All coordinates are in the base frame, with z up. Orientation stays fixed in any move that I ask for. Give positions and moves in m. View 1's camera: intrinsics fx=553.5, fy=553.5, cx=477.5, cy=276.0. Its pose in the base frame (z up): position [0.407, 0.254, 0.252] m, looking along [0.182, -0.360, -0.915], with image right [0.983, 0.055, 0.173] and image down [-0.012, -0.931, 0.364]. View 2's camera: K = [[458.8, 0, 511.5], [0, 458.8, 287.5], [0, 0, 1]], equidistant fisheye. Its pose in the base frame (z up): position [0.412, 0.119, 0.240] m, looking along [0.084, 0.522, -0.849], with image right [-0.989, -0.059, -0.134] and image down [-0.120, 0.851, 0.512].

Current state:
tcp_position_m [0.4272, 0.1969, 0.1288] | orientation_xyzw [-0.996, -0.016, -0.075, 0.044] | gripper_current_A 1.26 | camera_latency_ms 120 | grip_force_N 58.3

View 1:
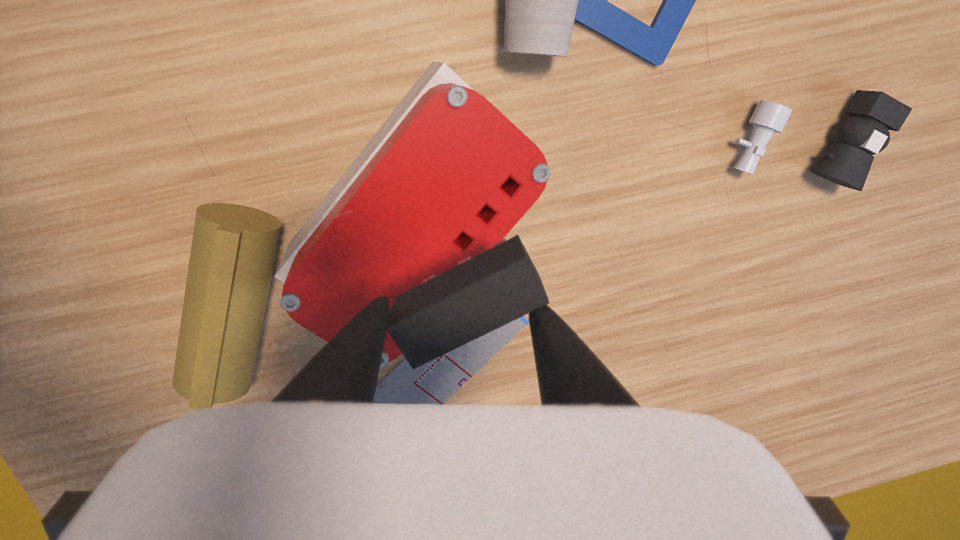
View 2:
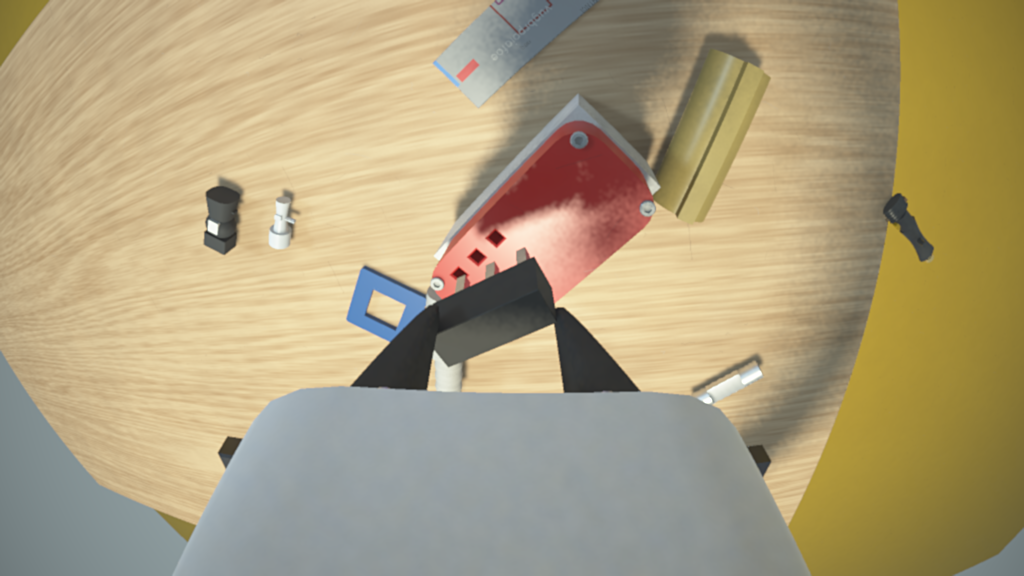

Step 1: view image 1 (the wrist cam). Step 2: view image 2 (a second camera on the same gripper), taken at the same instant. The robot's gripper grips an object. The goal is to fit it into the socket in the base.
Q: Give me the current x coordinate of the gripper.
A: 0.4272
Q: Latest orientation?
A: [-0.996, -0.016, -0.075, 0.044]
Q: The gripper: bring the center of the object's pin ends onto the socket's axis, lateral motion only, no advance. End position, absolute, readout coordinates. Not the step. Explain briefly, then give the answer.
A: Now at [0.4272, 0.1969, 0.1288]
Move by [0.0100, 0.0090, 0.0000]
x: 0.4272 + 0.0100 = 0.4372
y: 0.1969 + 0.0090 = 0.2059
z: 0.1288 + 0.0000 = 0.1288
=> [0.4372, 0.2059, 0.1288]
